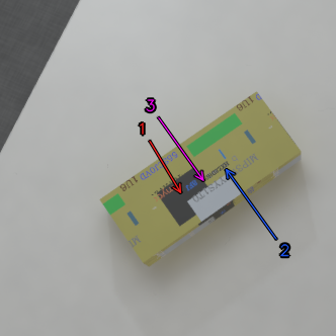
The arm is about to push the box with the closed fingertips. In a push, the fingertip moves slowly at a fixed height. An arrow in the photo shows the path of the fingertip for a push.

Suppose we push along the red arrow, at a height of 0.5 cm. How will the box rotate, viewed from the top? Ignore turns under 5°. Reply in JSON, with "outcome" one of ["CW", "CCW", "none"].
{"outcome": "CCW"}
